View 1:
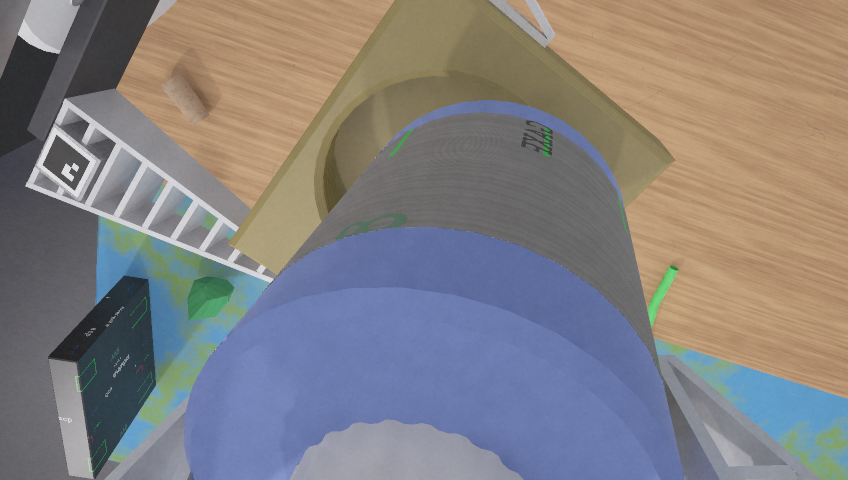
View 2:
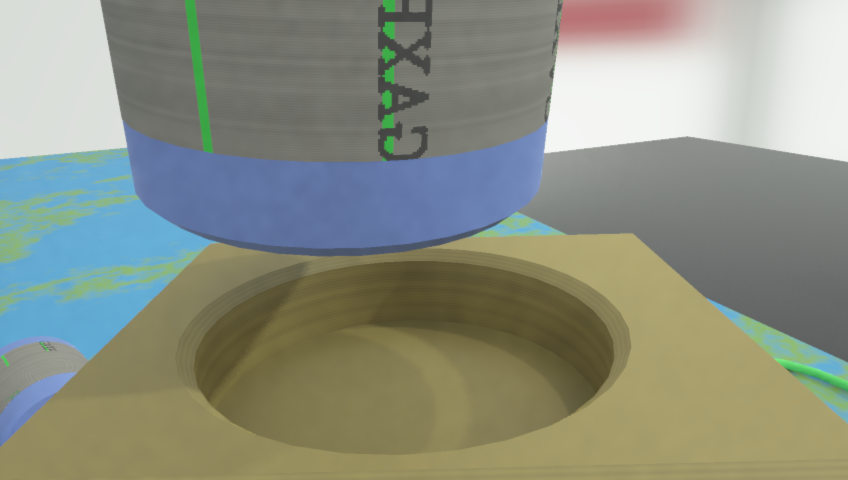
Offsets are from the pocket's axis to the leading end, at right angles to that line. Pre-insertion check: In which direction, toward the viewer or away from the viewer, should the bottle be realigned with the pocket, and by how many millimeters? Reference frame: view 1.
Away from the viewer, 2 mm
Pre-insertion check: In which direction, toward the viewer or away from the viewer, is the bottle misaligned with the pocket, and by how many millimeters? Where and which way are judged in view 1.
Toward the viewer, 2 mm
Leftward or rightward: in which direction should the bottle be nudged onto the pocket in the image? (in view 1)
Leftward
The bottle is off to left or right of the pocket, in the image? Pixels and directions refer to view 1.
Right
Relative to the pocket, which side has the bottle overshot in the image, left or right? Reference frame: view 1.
Right
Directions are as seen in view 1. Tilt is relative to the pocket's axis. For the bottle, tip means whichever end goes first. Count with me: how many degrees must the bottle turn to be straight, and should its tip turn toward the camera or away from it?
2 degrees, toward the camera.
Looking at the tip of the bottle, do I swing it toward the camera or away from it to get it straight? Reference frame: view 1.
Toward
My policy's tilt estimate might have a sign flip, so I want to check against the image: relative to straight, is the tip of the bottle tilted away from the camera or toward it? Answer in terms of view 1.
The tip is tilted away from the camera.
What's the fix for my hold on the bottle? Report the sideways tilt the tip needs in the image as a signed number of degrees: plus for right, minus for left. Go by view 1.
-8°
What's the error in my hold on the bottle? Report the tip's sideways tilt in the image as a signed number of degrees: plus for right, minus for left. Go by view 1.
8°
